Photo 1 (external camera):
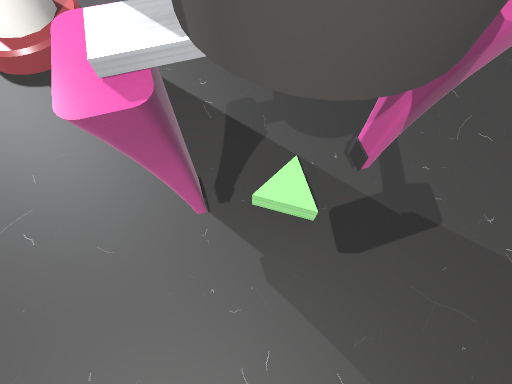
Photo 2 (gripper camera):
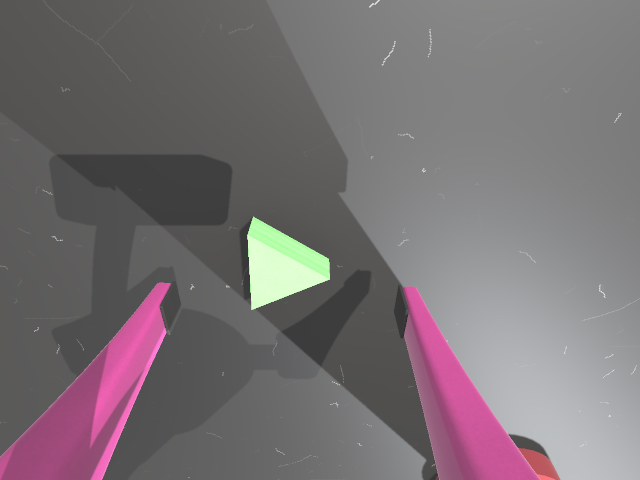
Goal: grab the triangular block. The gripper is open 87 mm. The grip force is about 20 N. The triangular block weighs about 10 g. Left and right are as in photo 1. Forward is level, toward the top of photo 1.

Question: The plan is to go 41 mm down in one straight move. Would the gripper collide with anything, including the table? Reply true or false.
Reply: true
